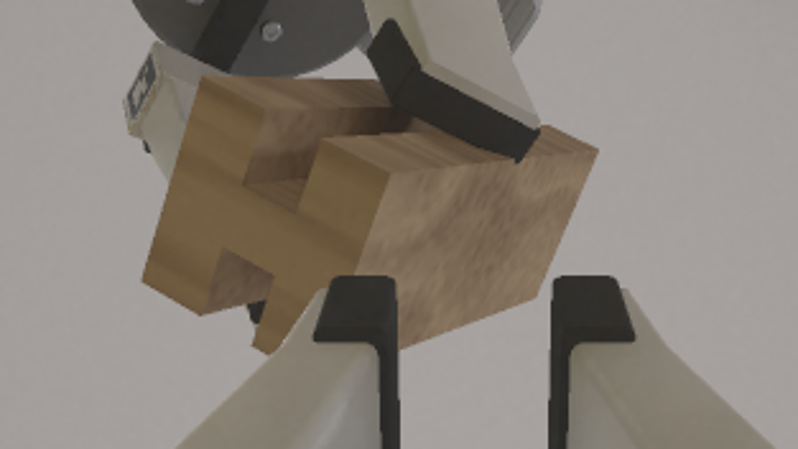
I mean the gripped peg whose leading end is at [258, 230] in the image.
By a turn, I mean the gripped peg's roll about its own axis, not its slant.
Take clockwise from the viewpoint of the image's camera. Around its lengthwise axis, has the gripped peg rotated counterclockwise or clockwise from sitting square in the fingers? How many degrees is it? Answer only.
13.7° counterclockwise
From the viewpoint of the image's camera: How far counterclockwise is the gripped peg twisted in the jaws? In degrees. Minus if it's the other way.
13.7
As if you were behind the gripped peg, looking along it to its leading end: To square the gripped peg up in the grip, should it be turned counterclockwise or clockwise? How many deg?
13.7° counterclockwise
